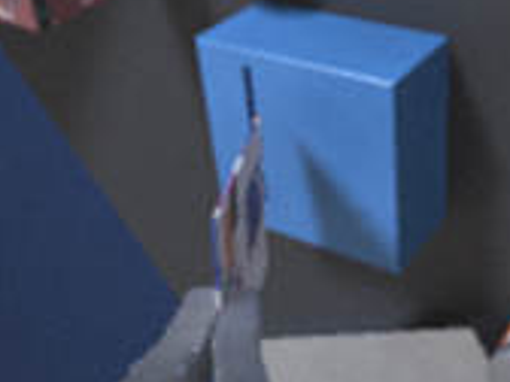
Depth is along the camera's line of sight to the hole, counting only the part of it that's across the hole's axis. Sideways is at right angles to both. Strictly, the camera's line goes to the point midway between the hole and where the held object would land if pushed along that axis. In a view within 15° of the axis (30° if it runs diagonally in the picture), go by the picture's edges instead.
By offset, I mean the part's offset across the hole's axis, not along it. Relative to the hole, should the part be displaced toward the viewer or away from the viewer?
Away from the viewer
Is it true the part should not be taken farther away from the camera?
No
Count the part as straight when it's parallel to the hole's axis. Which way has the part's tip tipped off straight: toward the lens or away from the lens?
Away from the lens, by 32°.
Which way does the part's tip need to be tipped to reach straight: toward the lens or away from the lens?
Toward the lens, by 32°.
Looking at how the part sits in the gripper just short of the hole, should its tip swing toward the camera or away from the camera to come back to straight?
Its tip should swing 32° toward the camera.
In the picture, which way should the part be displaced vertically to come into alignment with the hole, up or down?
Up
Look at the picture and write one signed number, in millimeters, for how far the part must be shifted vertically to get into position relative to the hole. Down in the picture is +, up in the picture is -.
-15.7 mm
